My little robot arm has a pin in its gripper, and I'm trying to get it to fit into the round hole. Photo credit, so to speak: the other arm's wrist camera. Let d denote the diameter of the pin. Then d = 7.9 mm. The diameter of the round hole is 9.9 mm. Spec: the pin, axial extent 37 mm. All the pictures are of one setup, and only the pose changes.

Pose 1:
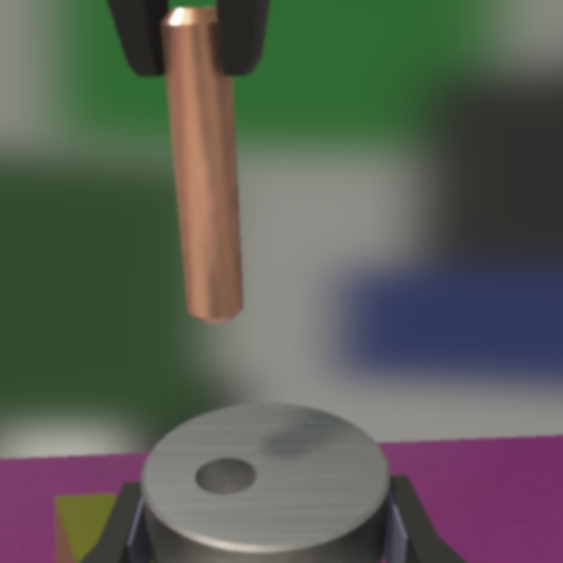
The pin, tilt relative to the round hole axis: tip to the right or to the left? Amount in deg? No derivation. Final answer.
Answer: 0°
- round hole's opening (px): (225, 475)
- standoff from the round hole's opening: 27.5 mm

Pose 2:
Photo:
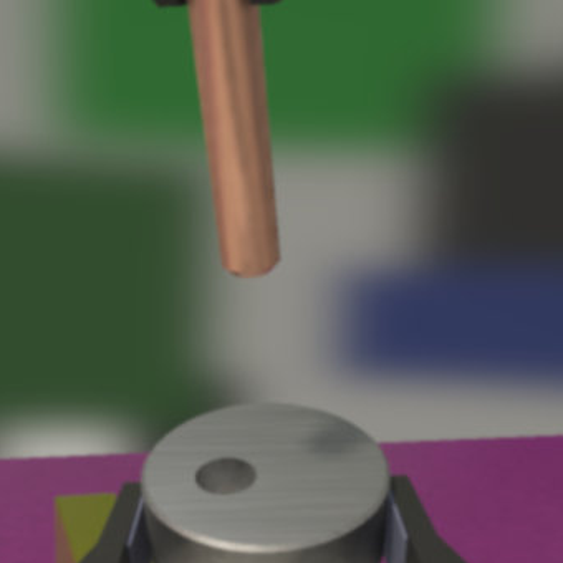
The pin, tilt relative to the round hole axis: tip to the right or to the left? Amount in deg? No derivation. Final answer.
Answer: right, 4°
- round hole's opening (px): (225, 475)
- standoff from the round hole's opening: 34.5 mm

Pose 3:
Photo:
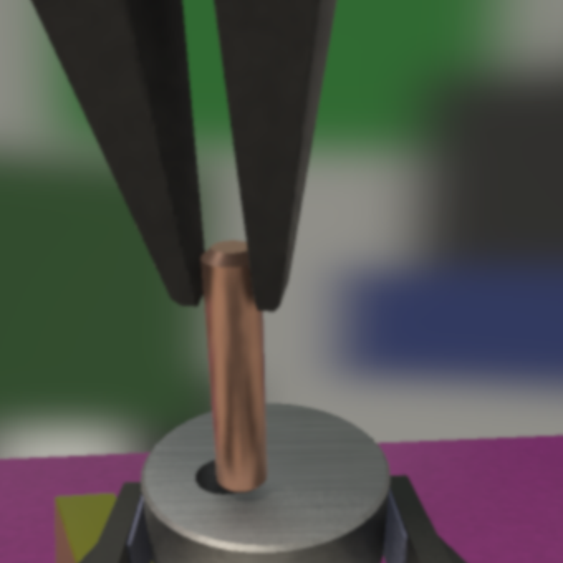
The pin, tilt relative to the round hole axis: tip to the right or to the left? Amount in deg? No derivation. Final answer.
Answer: 0°
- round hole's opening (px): (225, 475)
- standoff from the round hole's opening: 1.2 mm

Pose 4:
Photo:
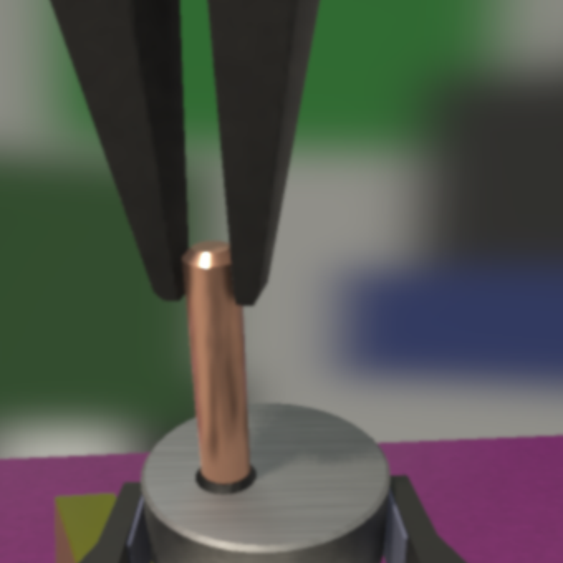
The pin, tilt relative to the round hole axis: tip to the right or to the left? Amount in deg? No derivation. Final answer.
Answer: 0°
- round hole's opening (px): (225, 475)
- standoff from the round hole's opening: 0.2 mm

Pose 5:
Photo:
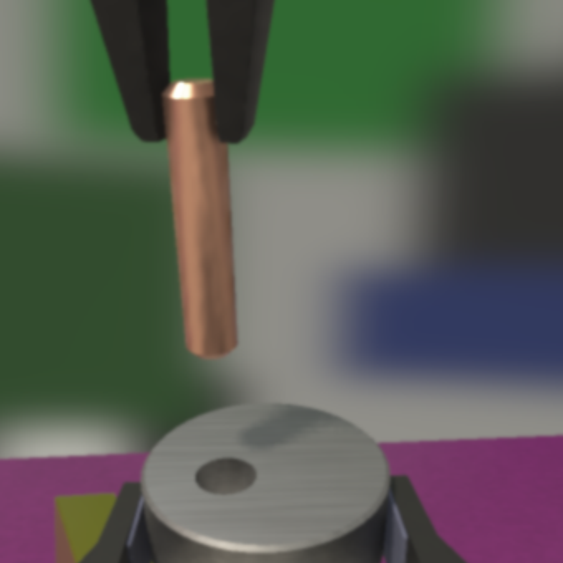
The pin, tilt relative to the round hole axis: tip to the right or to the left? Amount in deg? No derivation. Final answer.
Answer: 0°
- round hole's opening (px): (225, 475)
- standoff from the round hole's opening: 19.5 mm

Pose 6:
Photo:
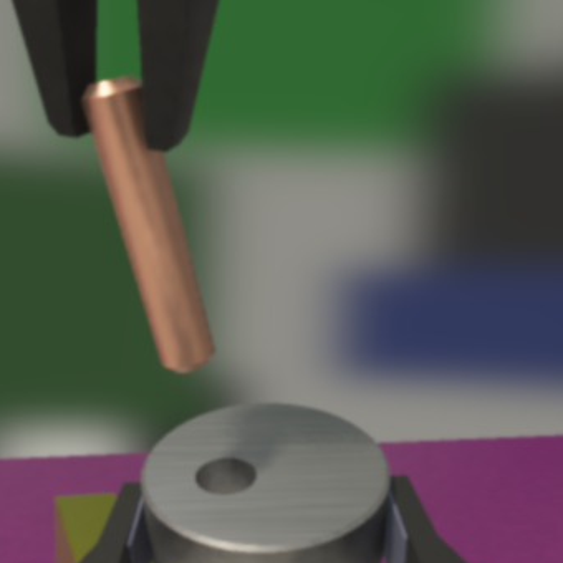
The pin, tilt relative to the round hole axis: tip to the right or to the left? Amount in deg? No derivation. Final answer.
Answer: right, 10°
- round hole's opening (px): (225, 475)
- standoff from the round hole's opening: 21.0 mm

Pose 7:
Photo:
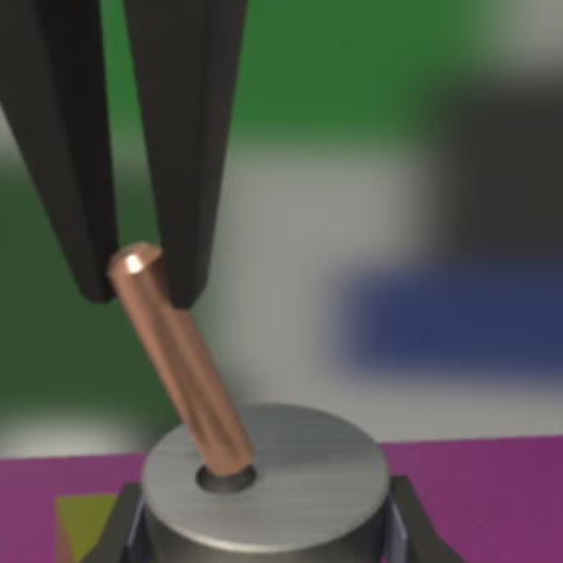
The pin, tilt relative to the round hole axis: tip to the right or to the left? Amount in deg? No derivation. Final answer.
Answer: right, 19°
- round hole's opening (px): (225, 475)
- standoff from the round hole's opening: 2.6 mm

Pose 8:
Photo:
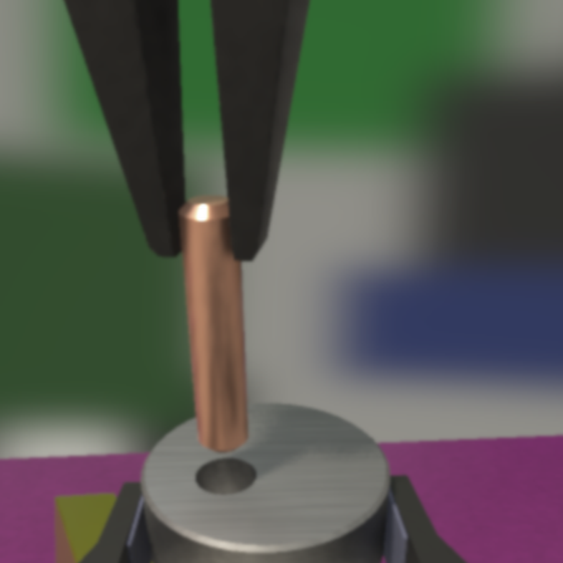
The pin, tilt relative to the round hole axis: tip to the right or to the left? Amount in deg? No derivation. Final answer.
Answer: 0°
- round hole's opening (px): (225, 475)
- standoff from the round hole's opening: 6.2 mm
